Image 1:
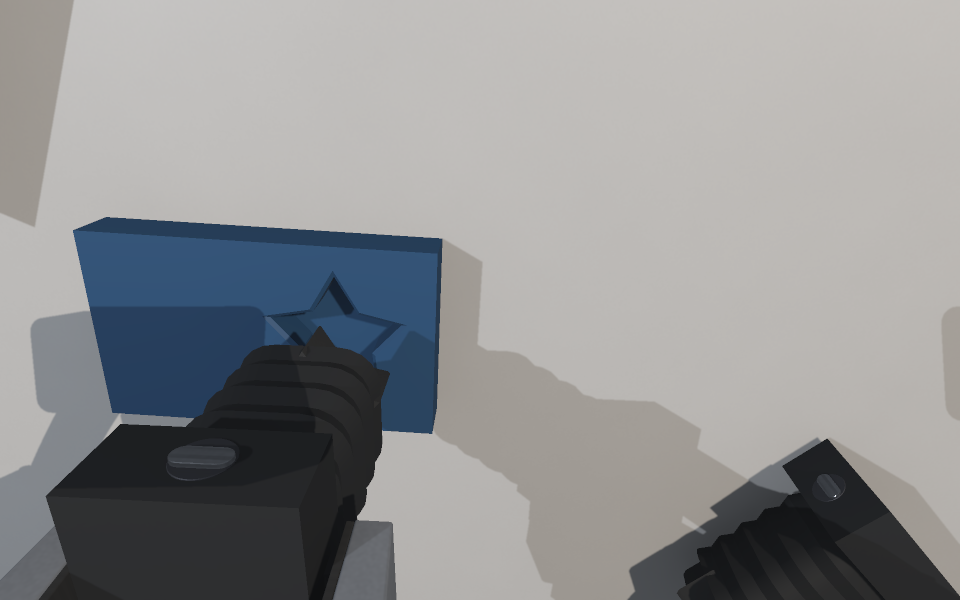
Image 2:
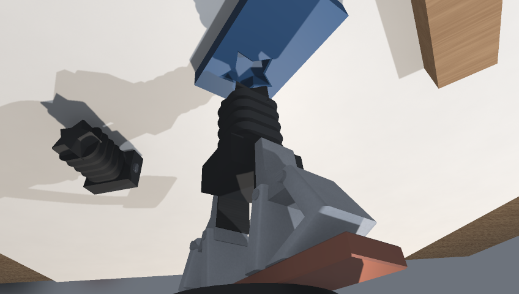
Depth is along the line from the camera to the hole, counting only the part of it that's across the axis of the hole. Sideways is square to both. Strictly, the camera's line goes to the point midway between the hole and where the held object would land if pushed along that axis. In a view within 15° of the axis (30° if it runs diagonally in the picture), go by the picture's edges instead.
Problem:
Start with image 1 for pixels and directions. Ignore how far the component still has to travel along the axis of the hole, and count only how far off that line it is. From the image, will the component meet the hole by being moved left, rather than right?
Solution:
Yes

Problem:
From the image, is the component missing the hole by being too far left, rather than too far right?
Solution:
No
